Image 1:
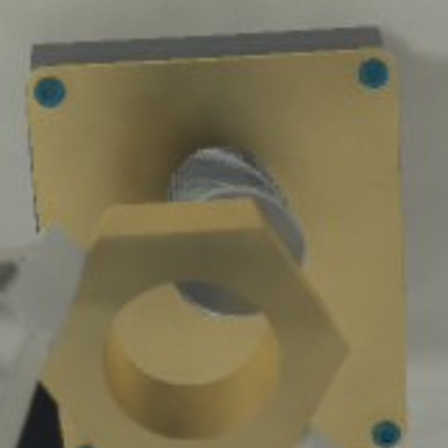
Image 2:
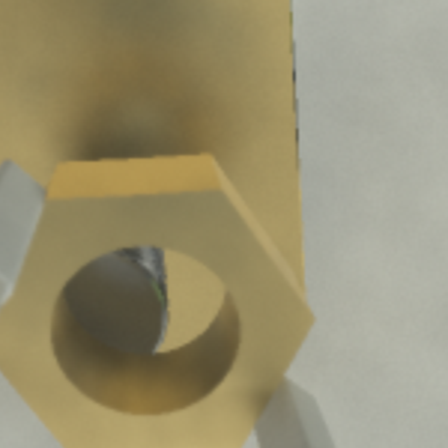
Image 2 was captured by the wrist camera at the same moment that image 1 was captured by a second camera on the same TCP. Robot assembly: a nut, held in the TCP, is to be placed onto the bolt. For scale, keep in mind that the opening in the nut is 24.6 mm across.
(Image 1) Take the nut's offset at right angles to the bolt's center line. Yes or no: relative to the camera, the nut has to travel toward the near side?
Yes
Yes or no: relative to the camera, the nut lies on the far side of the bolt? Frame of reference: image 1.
Yes
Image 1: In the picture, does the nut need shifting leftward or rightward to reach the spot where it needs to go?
It needs shifting rightward.
